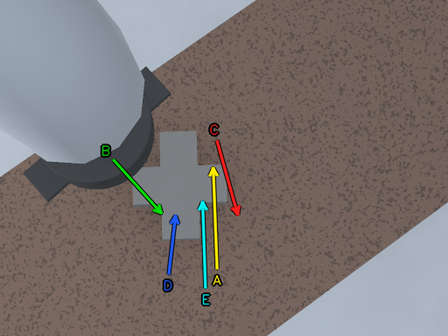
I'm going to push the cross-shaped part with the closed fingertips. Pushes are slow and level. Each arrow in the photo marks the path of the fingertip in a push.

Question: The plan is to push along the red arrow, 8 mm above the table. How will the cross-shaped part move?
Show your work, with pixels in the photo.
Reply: The push goes from (217, 141) to (237, 214).
In the photo, it goes mostly down.
The center of mass is at (179, 186).
The push's line passes right of the center of mass.
Pushing down, right of the center of mass, turns it clockwise.
Answer: It slides, and turns clockwise by about 45° (seen from above).
